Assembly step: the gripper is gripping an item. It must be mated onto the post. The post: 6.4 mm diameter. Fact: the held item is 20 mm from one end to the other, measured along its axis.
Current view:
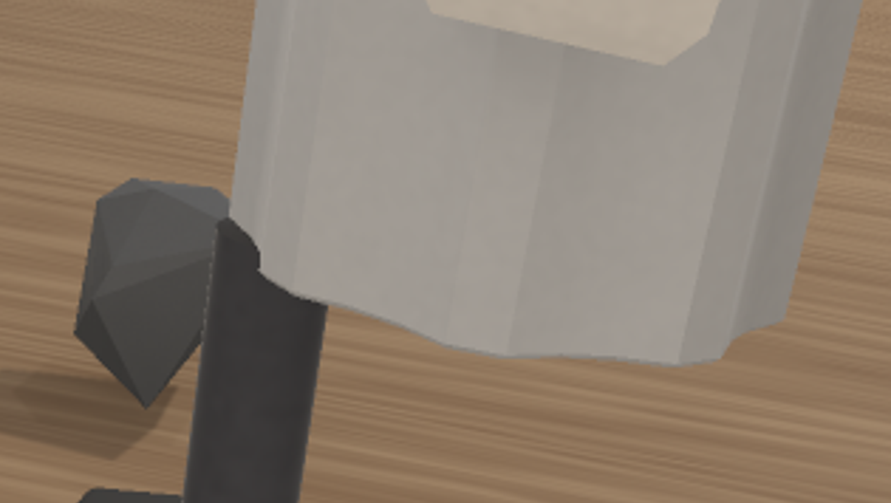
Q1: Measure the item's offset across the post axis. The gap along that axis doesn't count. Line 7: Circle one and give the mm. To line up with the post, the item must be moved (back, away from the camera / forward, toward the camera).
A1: Back, away from the camera, 5.3 mm
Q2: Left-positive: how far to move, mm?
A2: 11.5 mm
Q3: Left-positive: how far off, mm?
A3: -11.5 mm
